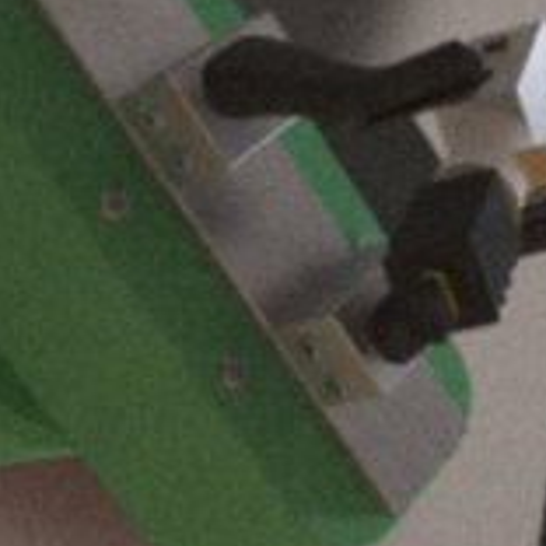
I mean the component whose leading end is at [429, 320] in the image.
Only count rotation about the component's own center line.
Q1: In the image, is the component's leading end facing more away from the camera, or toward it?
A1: toward
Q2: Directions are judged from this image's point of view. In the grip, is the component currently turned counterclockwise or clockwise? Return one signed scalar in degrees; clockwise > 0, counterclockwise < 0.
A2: 13
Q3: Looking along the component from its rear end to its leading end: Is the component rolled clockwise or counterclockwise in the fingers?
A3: counterclockwise
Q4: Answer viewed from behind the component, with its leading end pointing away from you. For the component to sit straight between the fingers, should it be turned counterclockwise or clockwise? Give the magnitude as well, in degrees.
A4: 13 degrees clockwise
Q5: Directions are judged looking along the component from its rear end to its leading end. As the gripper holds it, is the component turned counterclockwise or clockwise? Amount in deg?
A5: 13 degrees counterclockwise
